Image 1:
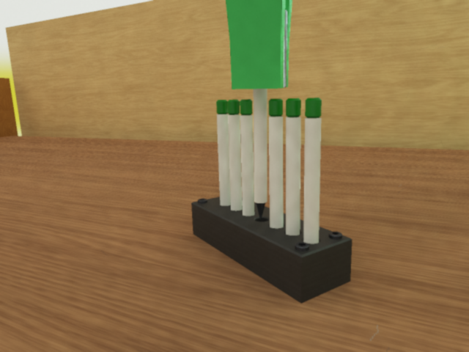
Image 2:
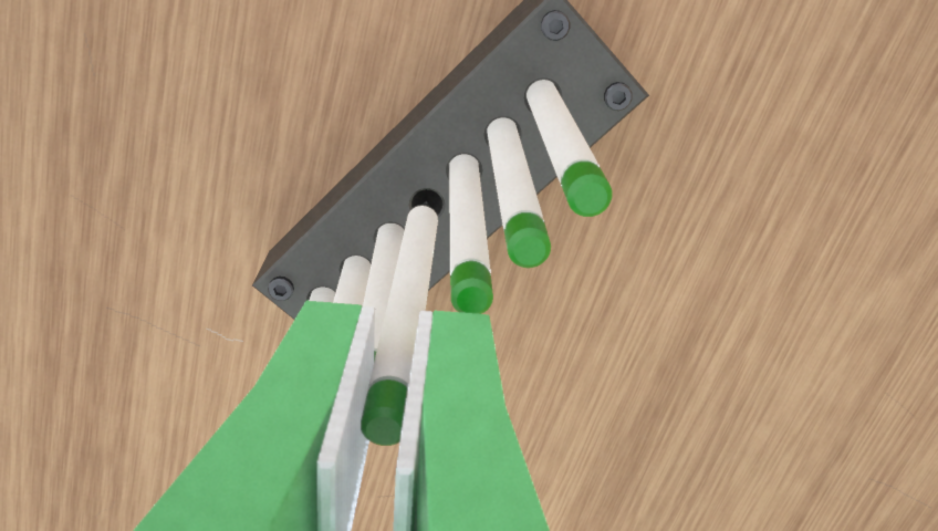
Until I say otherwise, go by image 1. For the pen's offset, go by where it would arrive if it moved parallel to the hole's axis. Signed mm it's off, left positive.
0.6 mm
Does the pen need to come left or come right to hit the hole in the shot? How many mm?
Right, 0.6 mm
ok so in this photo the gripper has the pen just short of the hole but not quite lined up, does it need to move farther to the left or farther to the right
farther to the right
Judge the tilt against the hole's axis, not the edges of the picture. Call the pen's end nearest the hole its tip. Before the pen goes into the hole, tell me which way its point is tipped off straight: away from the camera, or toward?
Away
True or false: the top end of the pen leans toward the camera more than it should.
True
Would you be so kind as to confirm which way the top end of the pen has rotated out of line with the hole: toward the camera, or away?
Toward
